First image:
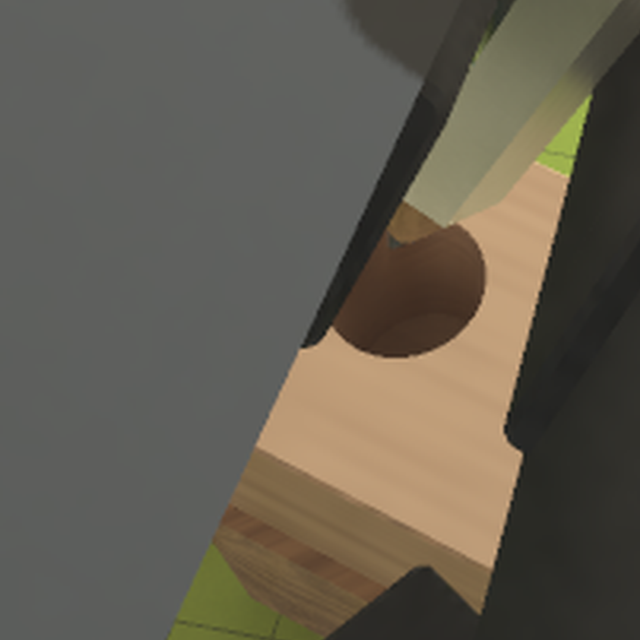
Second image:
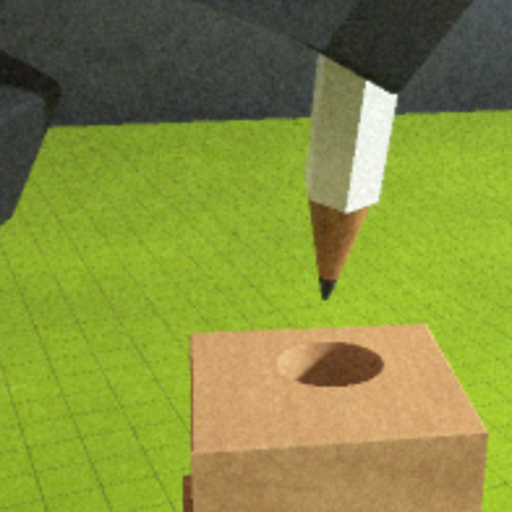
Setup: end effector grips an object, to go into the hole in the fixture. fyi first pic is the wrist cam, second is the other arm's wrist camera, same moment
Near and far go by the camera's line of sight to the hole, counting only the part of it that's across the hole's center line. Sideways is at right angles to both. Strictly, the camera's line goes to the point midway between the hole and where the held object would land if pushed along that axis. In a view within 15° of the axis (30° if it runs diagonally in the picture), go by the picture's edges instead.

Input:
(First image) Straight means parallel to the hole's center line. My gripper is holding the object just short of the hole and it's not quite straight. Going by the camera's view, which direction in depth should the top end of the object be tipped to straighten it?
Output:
Away from the camera

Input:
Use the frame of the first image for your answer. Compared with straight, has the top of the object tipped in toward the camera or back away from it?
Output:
It has tipped 13.8 degrees in toward the camera.

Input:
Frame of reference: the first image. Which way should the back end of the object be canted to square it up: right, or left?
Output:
It should be canted left.

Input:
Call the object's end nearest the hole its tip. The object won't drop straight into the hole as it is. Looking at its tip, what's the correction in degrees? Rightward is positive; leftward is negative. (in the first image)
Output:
+16.8°

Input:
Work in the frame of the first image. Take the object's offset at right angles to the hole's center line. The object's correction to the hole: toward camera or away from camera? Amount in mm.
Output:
Away from camera, 1 mm.

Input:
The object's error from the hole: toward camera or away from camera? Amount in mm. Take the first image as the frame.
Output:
Toward camera, 1 mm.

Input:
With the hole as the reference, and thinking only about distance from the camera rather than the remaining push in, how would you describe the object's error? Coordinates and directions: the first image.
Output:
Closer to the camera than the target
